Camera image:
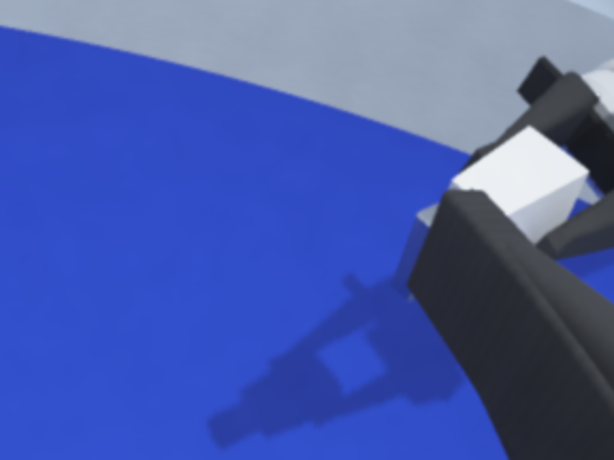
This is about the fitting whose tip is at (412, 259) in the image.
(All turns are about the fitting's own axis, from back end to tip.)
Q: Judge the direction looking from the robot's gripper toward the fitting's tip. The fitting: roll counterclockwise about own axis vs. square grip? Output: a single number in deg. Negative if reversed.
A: -15
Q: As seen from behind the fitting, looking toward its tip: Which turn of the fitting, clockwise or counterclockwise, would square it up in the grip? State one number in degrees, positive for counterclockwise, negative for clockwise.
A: 15
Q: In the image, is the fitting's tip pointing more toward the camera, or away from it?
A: toward
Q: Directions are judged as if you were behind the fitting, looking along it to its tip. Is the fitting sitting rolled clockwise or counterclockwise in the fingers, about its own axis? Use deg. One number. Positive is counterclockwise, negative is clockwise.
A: -15
